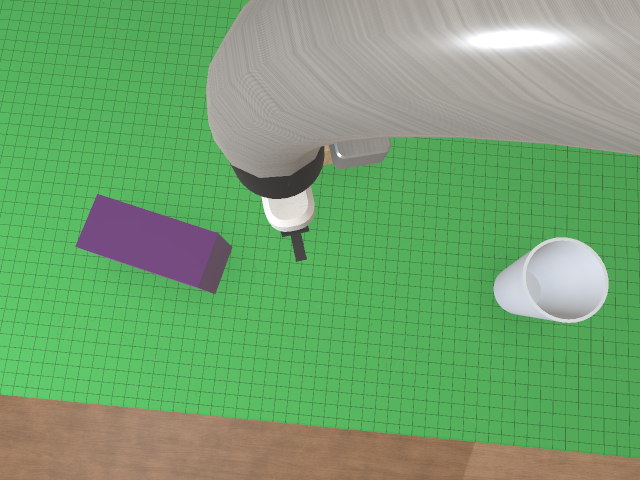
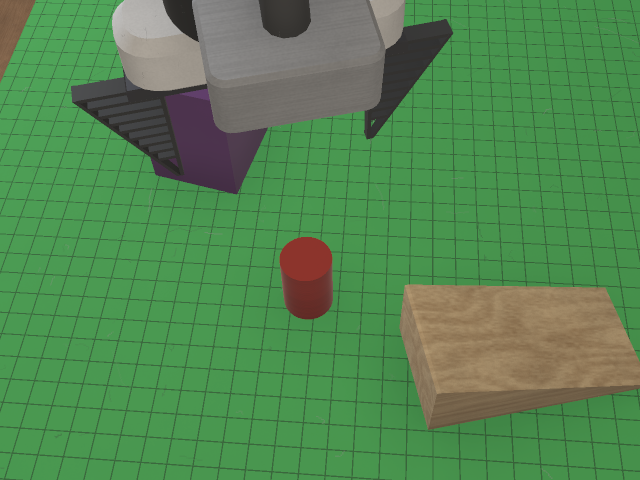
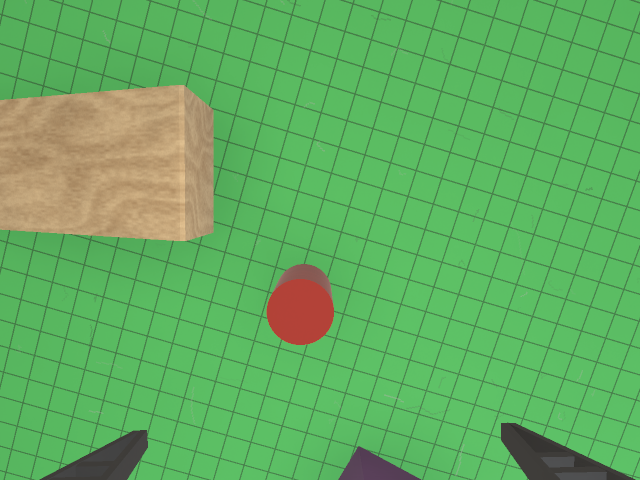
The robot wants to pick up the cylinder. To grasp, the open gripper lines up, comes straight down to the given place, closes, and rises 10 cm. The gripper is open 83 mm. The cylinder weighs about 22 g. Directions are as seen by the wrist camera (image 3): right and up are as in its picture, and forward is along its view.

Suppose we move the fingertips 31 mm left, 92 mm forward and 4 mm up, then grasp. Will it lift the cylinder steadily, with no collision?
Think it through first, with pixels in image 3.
Open fingertips: (161, 335) and (345, 331)
Their height above the table: 24 mm
Way in: clear.
The fingers overlap it by 16 mm from their tips.
They only catch its edge, so the first finger pushes it aside.
Answer: No

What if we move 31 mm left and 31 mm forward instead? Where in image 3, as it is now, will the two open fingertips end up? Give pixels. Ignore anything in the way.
(88, 391) and (358, 386)

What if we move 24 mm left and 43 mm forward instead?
(129, 378) and (376, 373)
